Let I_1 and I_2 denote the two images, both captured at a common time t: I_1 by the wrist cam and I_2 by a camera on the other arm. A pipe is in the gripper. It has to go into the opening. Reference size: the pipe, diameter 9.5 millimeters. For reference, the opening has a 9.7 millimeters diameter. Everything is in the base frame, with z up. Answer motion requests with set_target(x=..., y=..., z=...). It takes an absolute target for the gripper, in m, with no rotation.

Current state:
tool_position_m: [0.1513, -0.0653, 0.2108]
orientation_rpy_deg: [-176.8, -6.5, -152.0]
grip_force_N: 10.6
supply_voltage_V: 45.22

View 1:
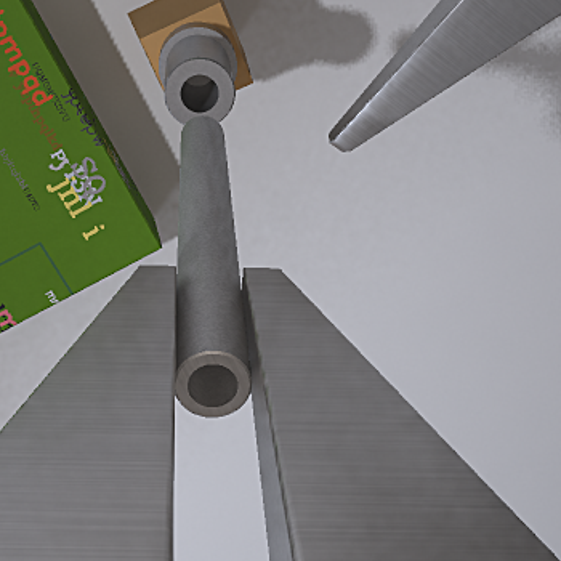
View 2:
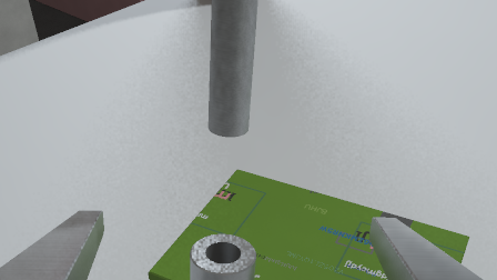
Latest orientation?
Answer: [-176.8, -6.5, -152.0]
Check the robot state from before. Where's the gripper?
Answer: [0.1513, -0.0653, 0.2108]
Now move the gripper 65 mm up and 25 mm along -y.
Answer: set_target(x=0.1513, y=-0.0903, z=0.2758)
